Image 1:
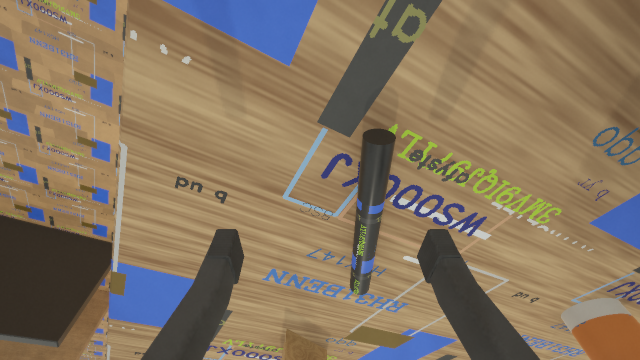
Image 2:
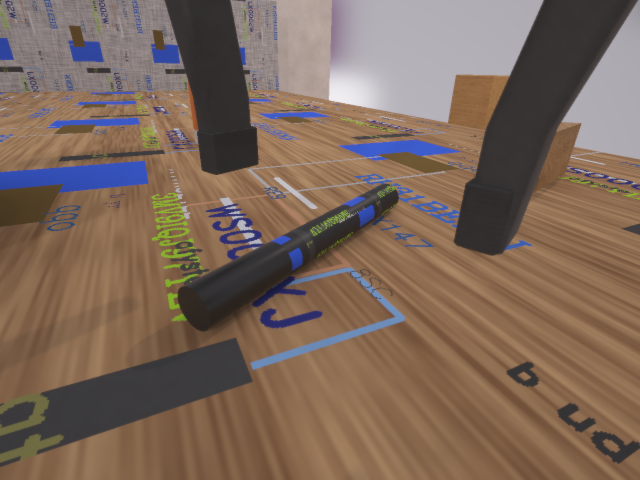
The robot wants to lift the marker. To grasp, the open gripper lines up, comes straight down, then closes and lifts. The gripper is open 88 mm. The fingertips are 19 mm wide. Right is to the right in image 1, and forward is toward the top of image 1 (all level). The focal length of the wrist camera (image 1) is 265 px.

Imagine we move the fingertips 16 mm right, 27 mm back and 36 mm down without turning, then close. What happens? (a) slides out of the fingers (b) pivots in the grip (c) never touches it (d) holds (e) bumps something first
d

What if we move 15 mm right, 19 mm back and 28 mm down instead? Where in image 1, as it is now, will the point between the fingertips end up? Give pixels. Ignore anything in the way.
(352, 225)

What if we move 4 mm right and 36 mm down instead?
(335, 193)
